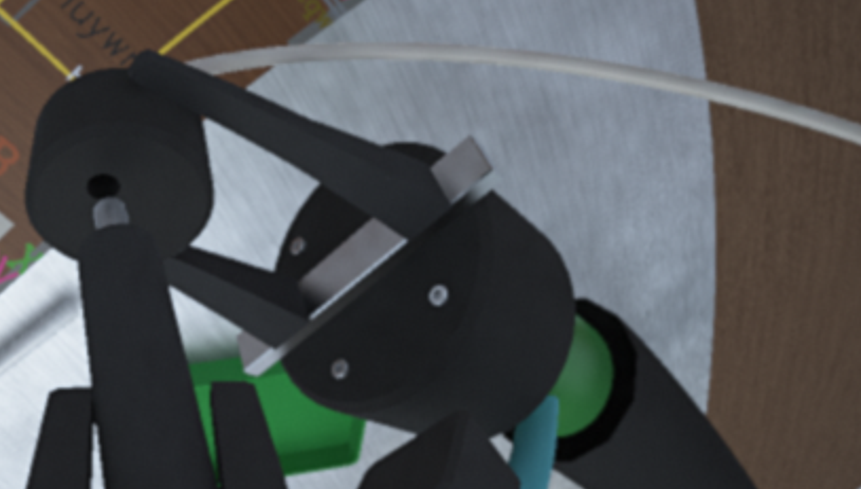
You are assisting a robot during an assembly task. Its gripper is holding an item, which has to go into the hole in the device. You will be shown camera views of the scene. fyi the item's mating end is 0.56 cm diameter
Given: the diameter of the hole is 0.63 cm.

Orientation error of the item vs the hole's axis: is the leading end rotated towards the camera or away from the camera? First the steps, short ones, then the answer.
Leading end at (109, 210)
50 mm back along its center line: (152, 442)
If it were straight, that would be at (107, 465)
The difference has a component of 20.0 px towards the camera
At about 4.08 px/mm, that's 20.0 / 4.08 = 4.9 mm
Its back end leans asin(4.9 / 50) = 6° that way, so its leading end points away from the camera
Final answer: Away
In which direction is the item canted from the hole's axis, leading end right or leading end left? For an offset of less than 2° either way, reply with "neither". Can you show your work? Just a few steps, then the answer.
Leading end at (109, 210)
50 mm back along its center line: (152, 442)
If it were straight, that would be at (107, 465)
The difference has a component of 43.3 px right
At about 8.0 px/mm, that's 43.3 / 8.0 = 5.4 mm
Its back end leans asin(5.4 / 50) = 6° that way, so its leading end points left
Final answer: Left
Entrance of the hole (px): (103, 187)
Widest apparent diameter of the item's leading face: 32 px
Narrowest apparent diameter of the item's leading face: 26 px
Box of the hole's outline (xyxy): [86, 173, 120, 200]
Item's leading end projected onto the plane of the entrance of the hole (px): (110, 181)
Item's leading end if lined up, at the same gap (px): (102, 216)
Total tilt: 8°
